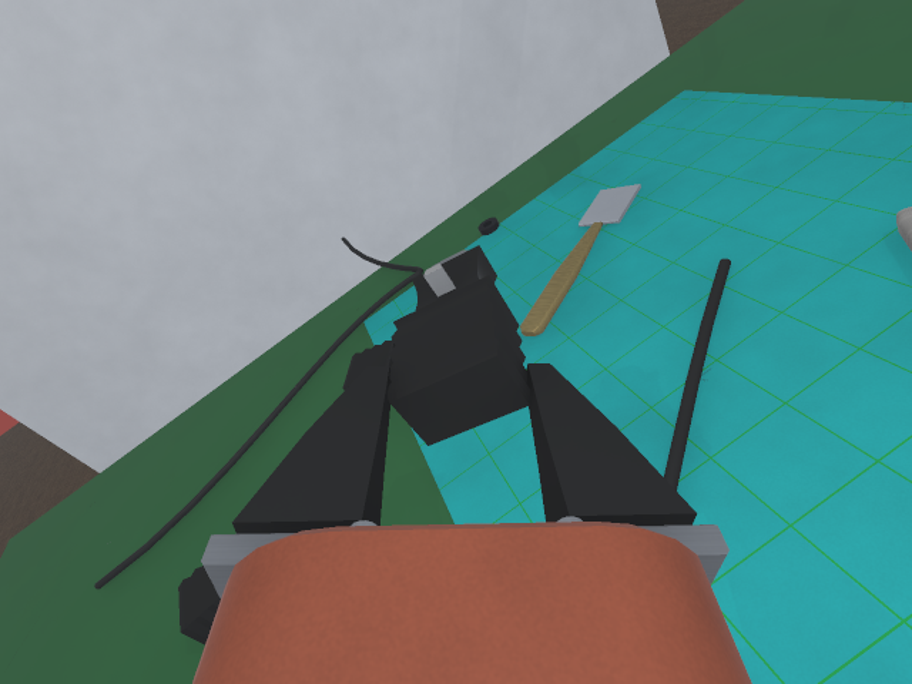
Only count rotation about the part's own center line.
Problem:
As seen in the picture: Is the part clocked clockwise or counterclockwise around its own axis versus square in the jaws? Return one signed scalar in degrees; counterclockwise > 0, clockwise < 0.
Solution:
29

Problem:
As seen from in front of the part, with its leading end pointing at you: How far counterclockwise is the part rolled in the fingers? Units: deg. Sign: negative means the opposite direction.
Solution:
-29

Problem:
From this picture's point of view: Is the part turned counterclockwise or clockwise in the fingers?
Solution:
Counterclockwise

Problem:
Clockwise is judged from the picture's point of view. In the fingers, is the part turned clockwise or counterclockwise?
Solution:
Counterclockwise
